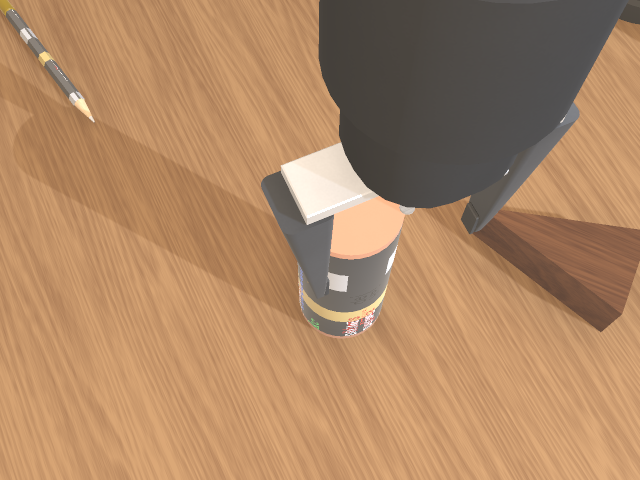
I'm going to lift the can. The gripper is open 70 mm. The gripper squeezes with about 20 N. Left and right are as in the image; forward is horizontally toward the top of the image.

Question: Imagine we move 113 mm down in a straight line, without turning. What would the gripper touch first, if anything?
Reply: The can
